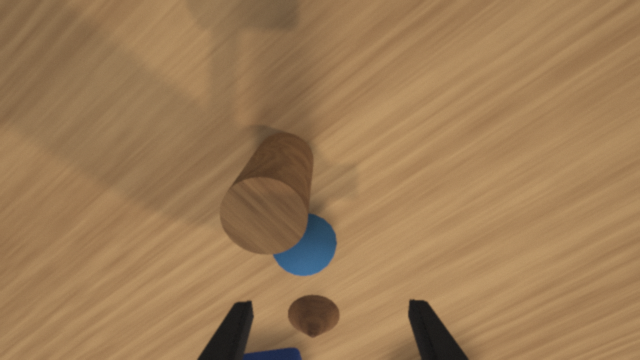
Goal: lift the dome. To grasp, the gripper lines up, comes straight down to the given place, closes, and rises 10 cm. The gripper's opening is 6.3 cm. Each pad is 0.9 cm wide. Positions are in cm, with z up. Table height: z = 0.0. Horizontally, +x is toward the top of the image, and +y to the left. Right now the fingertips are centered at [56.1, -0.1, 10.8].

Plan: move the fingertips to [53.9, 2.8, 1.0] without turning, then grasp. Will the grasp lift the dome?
No.

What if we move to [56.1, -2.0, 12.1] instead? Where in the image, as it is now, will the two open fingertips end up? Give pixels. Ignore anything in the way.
[297, 333] and [468, 332]

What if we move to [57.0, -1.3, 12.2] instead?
[278, 317] and [456, 316]
